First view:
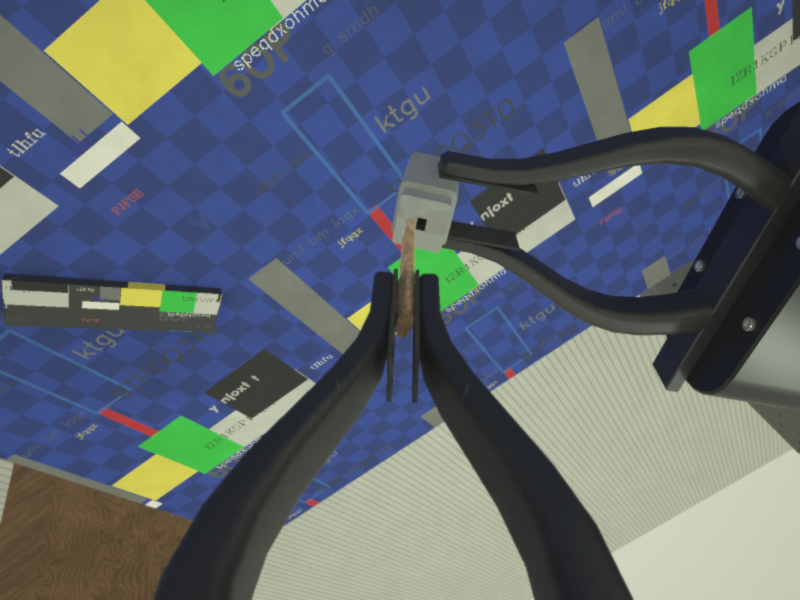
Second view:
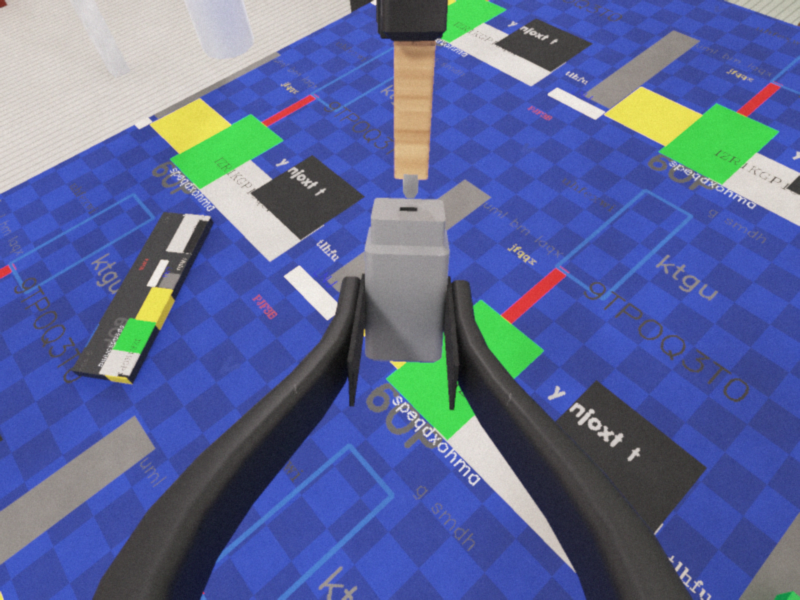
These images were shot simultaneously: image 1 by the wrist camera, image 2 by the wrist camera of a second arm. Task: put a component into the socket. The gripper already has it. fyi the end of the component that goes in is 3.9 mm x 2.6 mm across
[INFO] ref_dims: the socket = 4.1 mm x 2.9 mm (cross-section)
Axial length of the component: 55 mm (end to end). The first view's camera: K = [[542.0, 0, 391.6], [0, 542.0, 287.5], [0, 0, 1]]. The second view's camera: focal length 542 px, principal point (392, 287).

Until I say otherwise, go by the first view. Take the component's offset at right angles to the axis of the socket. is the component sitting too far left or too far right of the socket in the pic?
too far left

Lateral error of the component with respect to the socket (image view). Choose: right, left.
Left

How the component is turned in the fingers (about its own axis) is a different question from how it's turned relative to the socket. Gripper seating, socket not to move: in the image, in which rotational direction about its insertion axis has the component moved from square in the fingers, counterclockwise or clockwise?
Clockwise

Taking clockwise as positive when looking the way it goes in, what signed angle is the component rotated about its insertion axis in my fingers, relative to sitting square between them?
11°

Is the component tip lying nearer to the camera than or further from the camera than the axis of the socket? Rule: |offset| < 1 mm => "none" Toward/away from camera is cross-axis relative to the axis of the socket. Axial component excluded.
none

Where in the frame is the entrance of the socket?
(421, 224)

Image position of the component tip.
(408, 222)

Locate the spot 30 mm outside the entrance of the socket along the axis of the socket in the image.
(410, 269)

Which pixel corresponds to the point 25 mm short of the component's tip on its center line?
(407, 261)

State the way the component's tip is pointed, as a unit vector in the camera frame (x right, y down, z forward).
[0.04, -0.55, 0.84]

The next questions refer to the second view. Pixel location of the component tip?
(410, 197)

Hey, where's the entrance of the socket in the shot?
(408, 209)

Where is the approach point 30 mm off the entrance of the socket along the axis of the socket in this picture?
(412, 82)

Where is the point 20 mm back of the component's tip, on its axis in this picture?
(412, 118)

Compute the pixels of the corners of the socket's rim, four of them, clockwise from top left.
(400, 207), (416, 207), (416, 211), (400, 210)

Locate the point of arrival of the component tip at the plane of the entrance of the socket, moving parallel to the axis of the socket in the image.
(410, 203)

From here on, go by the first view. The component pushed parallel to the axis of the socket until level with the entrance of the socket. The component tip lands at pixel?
(409, 220)

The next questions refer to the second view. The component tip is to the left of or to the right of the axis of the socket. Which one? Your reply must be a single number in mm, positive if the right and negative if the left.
0.4
